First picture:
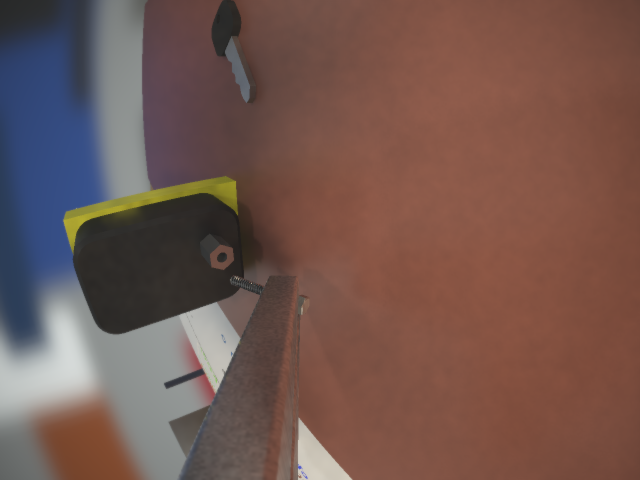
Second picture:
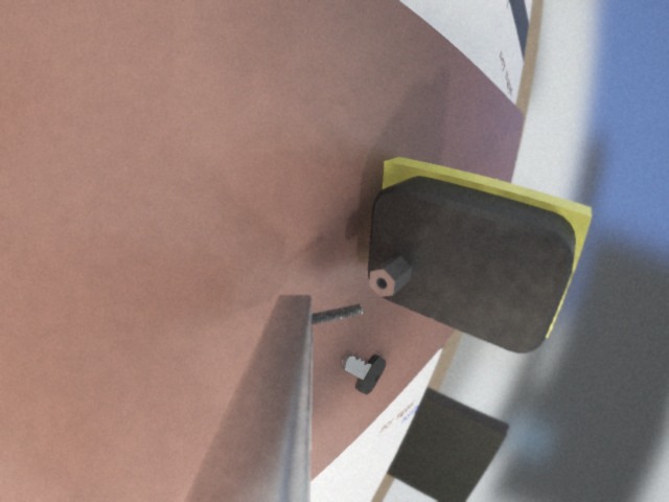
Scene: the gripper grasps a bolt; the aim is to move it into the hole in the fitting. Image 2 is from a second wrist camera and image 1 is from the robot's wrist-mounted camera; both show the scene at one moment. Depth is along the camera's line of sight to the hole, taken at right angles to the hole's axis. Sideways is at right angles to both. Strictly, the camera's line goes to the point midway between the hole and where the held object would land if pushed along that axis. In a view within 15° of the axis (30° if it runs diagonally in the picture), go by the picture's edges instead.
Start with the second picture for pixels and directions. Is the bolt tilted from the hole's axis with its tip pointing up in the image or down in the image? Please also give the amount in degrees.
Down, 24°
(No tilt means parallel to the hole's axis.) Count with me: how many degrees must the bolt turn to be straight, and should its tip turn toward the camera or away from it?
15 degrees, away from the camera.
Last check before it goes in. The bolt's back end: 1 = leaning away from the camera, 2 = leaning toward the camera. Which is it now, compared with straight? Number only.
1
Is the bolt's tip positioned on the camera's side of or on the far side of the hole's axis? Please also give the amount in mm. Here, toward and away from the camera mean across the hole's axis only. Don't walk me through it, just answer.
Camera's side, 2 mm
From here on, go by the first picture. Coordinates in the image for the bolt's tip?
[233, 279]
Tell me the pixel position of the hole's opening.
[222, 257]
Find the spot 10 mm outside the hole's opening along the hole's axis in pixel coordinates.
[234, 270]
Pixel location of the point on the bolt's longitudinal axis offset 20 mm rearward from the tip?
[293, 301]
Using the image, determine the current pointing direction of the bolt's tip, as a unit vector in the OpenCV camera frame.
[-0.91, -0.24, 0.34]
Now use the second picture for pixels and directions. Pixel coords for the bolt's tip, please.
[360, 309]
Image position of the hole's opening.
[381, 283]
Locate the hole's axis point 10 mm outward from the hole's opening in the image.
[362, 298]
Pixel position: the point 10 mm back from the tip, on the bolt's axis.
[324, 316]
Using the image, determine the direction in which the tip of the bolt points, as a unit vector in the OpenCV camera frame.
[0.91, -0.13, 0.39]
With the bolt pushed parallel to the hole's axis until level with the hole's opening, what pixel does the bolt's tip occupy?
[388, 285]
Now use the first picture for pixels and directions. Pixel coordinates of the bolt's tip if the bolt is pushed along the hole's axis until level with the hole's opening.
[215, 259]
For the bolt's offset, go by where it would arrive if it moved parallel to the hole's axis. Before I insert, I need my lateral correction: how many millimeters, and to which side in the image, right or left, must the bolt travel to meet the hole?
2 mm, right
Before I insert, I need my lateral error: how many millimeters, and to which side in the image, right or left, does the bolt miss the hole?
2 mm, left
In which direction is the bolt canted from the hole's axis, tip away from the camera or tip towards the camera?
Towards
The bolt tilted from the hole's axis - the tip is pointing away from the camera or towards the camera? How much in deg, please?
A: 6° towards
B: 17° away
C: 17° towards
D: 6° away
C
